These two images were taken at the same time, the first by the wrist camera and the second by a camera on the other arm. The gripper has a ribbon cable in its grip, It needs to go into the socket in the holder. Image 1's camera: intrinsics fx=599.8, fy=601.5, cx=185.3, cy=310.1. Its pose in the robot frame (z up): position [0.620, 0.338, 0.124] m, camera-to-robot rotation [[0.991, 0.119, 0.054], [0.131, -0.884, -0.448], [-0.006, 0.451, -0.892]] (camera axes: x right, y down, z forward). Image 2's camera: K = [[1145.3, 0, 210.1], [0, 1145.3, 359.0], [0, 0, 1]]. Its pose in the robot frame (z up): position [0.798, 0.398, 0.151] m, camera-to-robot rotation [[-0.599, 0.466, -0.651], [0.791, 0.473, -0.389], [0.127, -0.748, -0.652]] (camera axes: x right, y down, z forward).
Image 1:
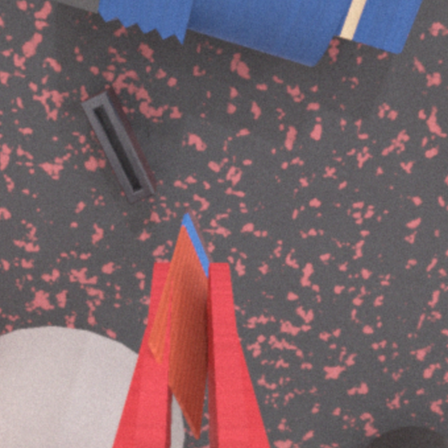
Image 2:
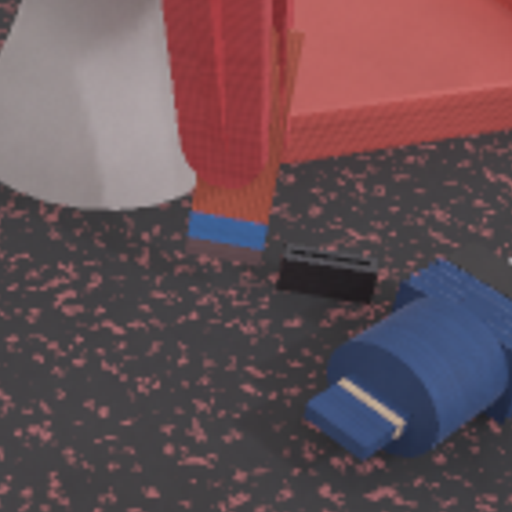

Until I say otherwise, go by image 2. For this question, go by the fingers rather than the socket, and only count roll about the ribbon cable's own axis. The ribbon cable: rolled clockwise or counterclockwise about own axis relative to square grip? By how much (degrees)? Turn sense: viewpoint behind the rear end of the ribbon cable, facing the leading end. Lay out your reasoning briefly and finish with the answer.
Across its leading end, its midline runs from [185, 251] to [259, 265]
Square in the fingers, that would run from [190, 245] to [255, 272]
So it's rolled about 23° counterclockwise
=> counterclockwise, 23°
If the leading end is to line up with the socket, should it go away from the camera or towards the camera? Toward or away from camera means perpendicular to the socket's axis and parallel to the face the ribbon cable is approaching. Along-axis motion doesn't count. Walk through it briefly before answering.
Image 2: leading end at [222, 258], socket at [331, 256]
Image 1: leading end at [203, 242], socket at [118, 151]
Let g be the gap along the axis, d the offset away from image 2's camera, and s the offset to the right in image 2
s ≈ -22.8 mm
In image 2 it looks -5.6 mm out along the axis: 0.82 g + 0.57 d + 0.03 s = -5.6
In image 1 it looks 23.1 mm across the axis (right is positive): -0.65 d - 0.76 s = 23.1
Solving: g = 0.2 mm, d = -8.9 mm
=> away
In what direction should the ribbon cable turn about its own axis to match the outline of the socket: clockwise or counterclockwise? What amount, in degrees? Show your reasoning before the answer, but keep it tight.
Across its leading end, its midline runs from [185, 251] to [259, 265]
Matched to the socket, that would run from [185, 252] to [259, 265]
So it's rolled about 1° clockwise
=> counterclockwise, 1°
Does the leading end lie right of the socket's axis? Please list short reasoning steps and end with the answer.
Leading end at [222, 258], socket at [331, 256]
Gap along the axis ≈ 0.2 mm
Pushed straight in, it lands at [222, 259]
Its miss has a component of 106.3 px left
Scale that way ≈ 4.66 px/mm
Offset = 106.3 / 4.66 = 22.8 mm
=> no
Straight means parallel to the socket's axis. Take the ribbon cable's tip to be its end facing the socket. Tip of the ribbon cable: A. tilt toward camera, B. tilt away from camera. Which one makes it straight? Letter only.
B
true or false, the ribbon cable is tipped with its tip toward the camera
true
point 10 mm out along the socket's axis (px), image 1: [112, 163]
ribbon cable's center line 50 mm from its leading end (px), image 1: [175, 388]
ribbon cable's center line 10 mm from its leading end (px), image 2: [229, 217]
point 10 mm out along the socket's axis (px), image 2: [340, 218]
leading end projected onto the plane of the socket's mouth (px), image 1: [203, 242]
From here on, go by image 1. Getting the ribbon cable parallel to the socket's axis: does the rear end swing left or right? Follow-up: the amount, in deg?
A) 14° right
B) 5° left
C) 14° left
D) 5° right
D
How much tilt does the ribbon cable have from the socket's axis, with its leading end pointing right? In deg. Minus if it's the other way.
5
